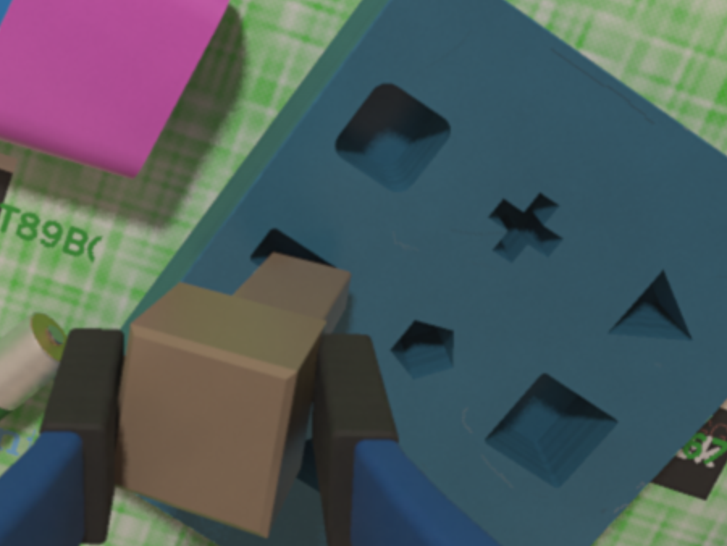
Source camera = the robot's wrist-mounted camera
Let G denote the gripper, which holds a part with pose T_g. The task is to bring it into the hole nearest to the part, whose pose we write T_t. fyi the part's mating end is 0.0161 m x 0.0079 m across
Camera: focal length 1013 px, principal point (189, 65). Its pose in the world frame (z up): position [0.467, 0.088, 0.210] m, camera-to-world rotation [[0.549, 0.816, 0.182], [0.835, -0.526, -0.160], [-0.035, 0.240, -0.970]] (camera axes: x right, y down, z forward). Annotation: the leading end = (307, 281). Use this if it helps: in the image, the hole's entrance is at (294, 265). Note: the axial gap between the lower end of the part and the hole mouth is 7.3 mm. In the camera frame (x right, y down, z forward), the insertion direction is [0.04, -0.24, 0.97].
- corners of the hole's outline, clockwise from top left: (272, 225), (341, 270), (316, 303), (247, 259)
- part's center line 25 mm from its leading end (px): (278, 320)
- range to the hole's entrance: 21.0 cm
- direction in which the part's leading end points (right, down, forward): [0.31, -0.07, 0.95]
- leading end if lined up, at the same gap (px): (297, 281)
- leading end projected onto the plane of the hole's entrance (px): (305, 265)

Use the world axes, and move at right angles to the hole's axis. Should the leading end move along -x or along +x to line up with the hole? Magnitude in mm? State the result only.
1.2 mm -x

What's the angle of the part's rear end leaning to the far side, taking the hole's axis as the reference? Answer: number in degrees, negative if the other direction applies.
-12

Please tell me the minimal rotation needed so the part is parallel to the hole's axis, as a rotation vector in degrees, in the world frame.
[-8, 17, 0]

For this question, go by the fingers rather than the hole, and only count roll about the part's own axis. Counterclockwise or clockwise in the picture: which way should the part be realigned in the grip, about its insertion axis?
counterclockwise

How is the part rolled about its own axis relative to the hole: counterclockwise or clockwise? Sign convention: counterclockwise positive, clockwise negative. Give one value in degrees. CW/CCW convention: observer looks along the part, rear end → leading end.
26

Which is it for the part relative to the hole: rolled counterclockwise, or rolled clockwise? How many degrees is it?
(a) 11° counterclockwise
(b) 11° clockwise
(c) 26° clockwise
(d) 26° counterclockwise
d

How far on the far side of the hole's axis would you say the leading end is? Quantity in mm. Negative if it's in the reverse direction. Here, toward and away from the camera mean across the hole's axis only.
0.4

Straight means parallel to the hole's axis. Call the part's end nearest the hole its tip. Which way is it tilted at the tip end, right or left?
right
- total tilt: 19°
